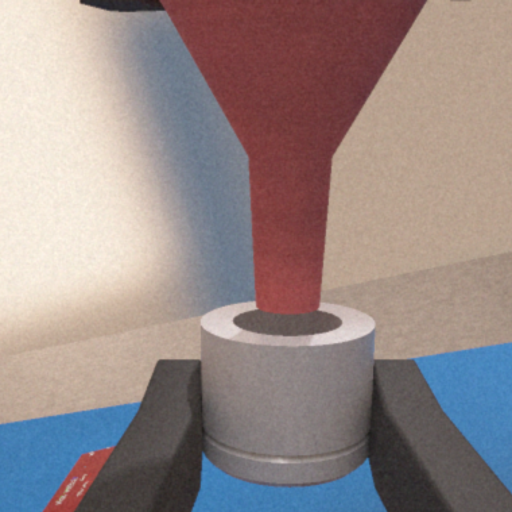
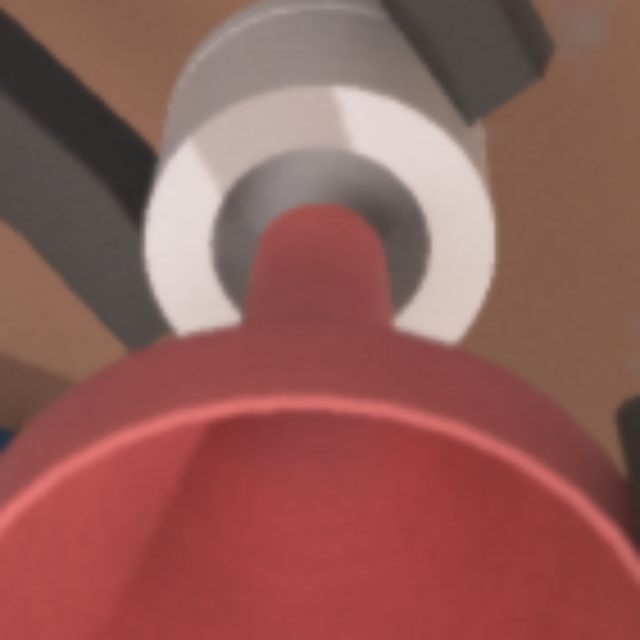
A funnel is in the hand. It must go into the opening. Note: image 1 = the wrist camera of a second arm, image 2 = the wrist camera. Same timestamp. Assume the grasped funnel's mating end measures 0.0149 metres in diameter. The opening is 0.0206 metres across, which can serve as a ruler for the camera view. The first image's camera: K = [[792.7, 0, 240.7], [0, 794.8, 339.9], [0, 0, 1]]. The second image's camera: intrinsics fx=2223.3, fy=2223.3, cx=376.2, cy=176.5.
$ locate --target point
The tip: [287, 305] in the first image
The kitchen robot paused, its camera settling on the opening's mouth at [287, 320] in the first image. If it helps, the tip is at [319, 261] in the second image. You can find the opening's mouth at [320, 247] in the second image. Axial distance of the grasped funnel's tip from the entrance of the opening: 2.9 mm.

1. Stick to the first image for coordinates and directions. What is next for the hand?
It's lined up and straight, so guide it straight in.
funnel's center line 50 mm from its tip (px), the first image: [292, 17]
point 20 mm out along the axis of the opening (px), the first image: [289, 213]
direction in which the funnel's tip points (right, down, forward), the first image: [0.00, 0.96, 0.29]
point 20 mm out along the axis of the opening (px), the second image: [316, 352]
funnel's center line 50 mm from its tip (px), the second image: [308, 576]
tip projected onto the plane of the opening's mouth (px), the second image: [320, 247]
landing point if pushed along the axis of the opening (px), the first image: [287, 320]
